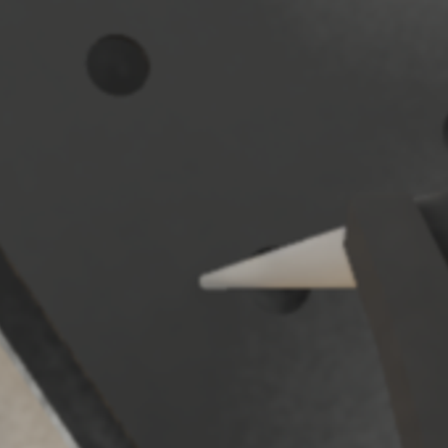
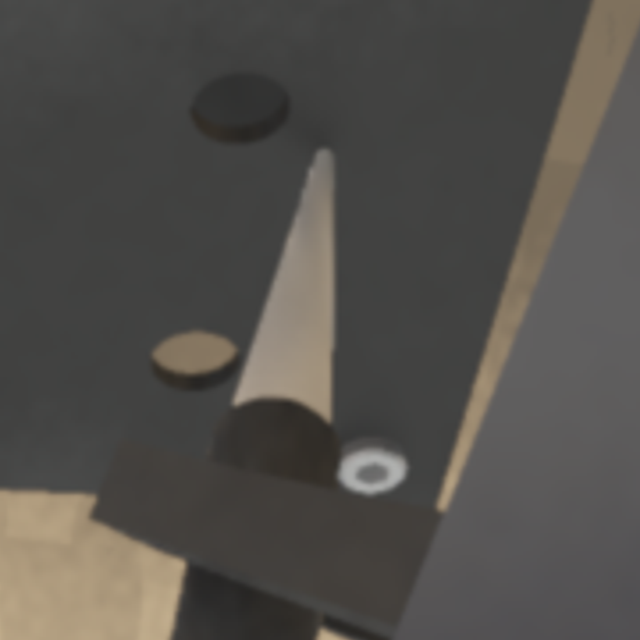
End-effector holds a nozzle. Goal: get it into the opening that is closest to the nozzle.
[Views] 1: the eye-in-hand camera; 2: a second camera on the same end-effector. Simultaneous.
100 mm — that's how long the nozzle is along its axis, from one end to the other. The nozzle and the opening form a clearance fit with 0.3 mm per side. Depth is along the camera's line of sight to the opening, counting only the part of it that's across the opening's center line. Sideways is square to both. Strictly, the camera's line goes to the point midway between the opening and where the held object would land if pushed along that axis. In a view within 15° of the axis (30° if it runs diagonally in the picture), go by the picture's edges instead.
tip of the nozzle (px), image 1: (205, 281)
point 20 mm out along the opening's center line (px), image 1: (342, 244)
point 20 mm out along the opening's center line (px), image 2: (272, 363)
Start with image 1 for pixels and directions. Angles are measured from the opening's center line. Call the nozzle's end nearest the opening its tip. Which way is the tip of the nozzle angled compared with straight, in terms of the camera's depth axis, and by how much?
Toward the camera, 14°
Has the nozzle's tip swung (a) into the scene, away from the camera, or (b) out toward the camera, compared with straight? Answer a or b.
b
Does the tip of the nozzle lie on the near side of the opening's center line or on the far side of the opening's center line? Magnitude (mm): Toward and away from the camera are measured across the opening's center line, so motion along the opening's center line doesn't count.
5.7 mm to the near side
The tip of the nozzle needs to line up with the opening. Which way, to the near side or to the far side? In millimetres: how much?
5.7 mm to the far side
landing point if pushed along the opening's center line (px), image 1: (204, 282)
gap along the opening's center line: 0.3 mm
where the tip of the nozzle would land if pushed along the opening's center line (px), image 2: (324, 153)
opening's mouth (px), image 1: (277, 280)
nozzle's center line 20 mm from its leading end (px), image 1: (335, 259)
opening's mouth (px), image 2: (240, 109)
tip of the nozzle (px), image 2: (324, 156)
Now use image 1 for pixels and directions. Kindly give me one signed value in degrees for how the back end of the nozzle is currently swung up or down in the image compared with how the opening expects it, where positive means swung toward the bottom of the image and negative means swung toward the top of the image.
+10°
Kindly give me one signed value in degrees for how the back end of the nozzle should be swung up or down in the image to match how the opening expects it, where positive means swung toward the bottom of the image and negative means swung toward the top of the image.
-10°
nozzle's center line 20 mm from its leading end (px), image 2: (292, 348)
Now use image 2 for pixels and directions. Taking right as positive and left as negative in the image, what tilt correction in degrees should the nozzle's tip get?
-10°
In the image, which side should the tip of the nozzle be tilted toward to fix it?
Left
